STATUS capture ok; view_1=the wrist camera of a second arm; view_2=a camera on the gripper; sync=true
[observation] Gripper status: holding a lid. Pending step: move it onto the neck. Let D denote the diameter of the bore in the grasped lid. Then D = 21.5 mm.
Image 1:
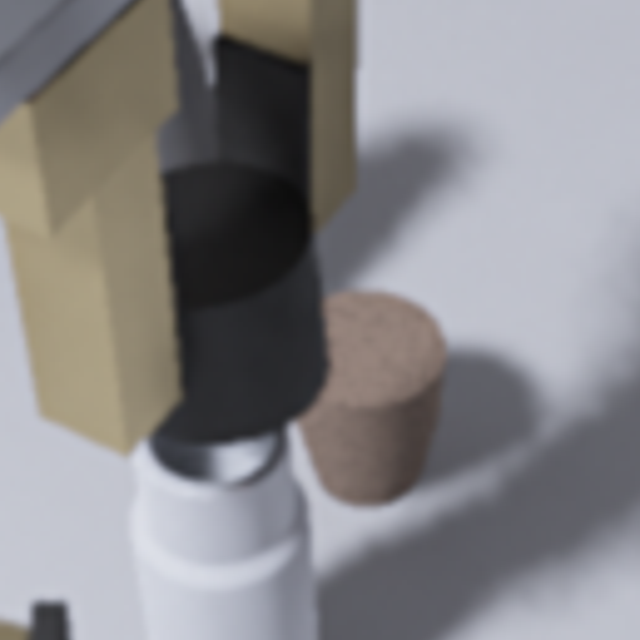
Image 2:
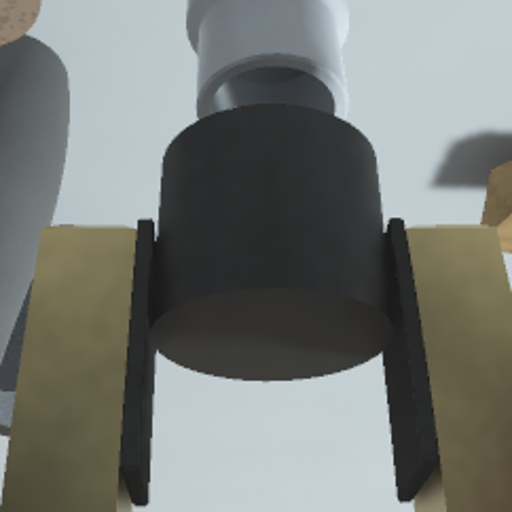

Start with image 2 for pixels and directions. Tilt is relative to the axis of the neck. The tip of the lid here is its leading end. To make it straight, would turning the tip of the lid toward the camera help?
No
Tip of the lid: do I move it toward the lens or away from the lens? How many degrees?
Away from the lens, 4°
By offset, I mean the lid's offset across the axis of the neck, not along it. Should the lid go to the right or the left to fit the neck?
It should go to the right.
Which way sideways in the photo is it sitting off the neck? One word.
left
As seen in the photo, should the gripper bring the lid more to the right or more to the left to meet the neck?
It should bring it more to the right.
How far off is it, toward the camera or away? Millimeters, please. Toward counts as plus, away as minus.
+2.7 mm
